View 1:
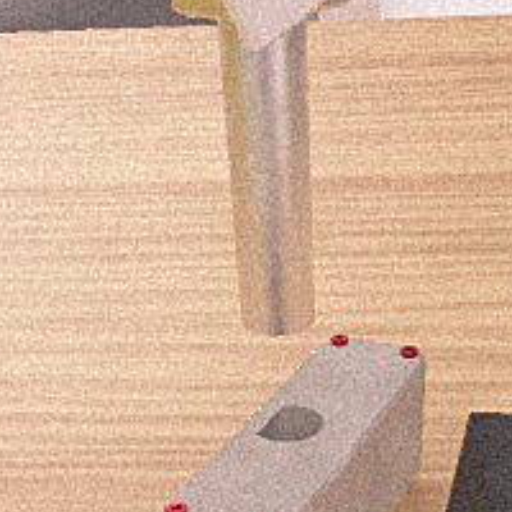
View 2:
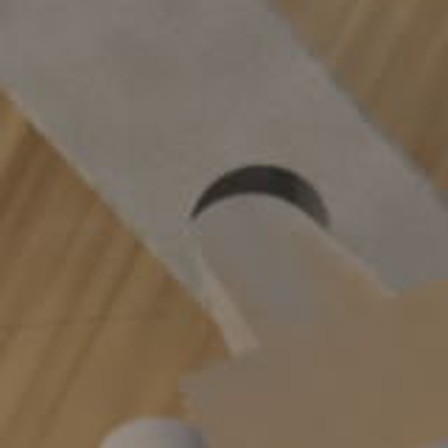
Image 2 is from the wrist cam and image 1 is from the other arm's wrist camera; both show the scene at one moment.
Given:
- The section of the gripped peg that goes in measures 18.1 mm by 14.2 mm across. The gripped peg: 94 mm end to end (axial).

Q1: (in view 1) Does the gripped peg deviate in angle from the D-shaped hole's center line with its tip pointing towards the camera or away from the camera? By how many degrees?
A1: 0°
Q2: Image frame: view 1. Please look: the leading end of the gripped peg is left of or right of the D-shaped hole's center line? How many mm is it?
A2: left, 1.2 mm
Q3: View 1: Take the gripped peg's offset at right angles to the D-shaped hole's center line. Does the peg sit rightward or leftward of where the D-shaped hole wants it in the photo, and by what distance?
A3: Leftward, 1.2 mm
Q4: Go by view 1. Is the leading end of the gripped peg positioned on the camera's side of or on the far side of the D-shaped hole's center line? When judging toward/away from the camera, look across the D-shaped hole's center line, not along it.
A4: far side
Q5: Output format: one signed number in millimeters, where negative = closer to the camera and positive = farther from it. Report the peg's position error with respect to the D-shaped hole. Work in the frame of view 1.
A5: 5.4
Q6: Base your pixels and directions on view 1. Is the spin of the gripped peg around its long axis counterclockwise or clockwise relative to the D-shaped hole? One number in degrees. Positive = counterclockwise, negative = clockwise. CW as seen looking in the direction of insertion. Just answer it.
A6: -21
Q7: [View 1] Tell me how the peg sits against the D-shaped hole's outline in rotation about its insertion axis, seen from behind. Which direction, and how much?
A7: Clockwise, 21 degrees
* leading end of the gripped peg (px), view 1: x=278, y=319
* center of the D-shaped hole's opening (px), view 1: x=288, y=423
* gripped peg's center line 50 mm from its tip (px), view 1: x=265, y=92
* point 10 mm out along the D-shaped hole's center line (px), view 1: x=286, y=387
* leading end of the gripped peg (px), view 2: x=250, y=273
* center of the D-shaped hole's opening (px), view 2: x=259, y=235
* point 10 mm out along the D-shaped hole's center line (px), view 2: x=273, y=251
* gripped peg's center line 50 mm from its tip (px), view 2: x=352, y=407
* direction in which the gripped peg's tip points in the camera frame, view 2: [-0.01, -0.19, 0.98]
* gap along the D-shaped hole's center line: 25.5 mm
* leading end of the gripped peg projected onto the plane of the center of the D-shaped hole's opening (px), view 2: x=216, y=229
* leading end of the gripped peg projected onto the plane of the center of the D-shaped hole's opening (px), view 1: x=283, y=413
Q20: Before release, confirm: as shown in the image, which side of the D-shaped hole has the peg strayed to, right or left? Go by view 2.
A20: Left
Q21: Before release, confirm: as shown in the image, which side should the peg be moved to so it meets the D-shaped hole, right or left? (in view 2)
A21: Right
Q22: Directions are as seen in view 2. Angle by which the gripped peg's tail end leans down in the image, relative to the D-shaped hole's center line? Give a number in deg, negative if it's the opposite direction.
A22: 0
